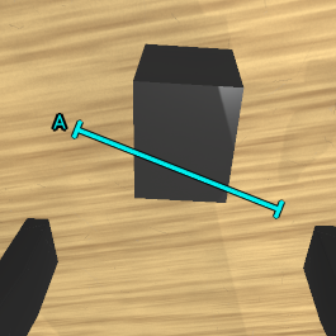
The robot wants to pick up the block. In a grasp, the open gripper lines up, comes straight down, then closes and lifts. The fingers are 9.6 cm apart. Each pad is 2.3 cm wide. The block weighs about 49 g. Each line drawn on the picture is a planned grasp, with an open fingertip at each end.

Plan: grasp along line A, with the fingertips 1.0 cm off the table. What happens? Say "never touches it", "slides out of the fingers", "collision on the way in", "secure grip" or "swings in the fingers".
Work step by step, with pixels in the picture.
Open fingertips: (77, 129) and (278, 209)
Way in: clear.
The fingers overlap it by 2.6 cm from their tips.
They meet a corner or a slope.
That's too steep for friction to hold.
Answer: slides out of the fingers
